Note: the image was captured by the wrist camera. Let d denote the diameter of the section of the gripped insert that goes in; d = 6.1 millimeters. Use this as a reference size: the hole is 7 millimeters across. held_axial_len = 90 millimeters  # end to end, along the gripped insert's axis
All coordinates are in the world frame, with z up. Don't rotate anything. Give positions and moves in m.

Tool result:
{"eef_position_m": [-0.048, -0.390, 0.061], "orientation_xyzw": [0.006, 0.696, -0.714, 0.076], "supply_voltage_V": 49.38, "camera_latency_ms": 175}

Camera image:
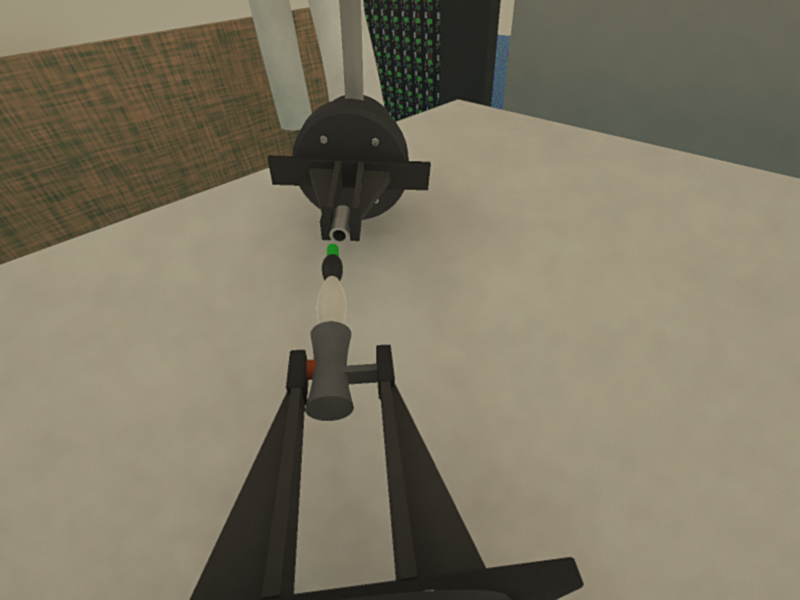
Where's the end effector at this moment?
[-0.048, -0.390, 0.061]

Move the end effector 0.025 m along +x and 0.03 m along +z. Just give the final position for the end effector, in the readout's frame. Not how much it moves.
[-0.023, -0.390, 0.091]
